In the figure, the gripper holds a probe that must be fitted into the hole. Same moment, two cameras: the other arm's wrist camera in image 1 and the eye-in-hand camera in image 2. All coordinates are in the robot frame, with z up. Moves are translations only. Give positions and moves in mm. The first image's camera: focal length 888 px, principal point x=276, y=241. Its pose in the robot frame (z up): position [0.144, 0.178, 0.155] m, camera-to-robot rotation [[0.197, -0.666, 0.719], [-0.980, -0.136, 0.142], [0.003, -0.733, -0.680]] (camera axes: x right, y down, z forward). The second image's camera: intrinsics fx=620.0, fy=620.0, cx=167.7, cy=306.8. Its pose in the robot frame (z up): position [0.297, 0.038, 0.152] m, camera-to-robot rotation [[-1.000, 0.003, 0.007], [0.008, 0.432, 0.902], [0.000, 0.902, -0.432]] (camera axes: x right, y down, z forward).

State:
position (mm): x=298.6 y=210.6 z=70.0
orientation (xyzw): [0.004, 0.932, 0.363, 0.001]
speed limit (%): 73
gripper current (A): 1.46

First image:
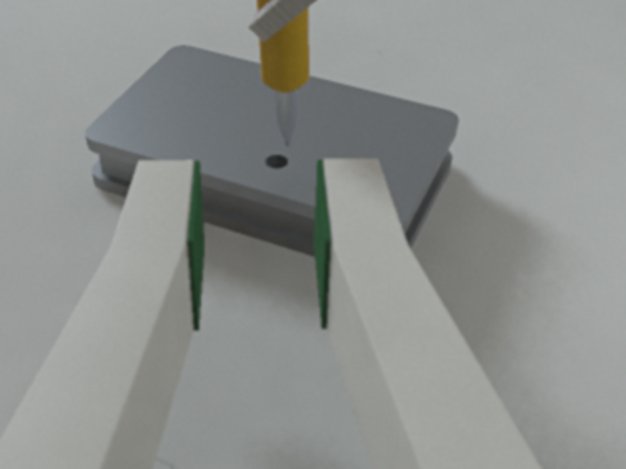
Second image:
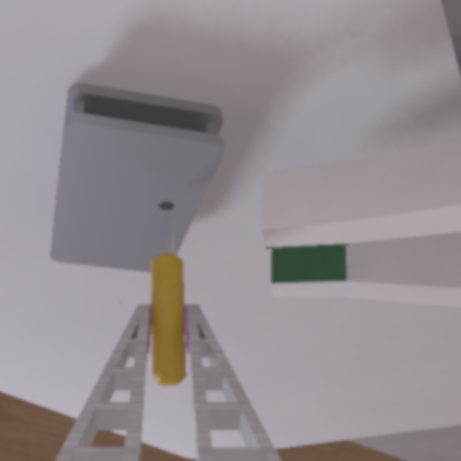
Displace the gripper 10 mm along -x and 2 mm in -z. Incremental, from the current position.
x=-10.0 y=0.0 z=-2.0

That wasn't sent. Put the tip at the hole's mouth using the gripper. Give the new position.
x=298.6 y=213.2 z=65.3
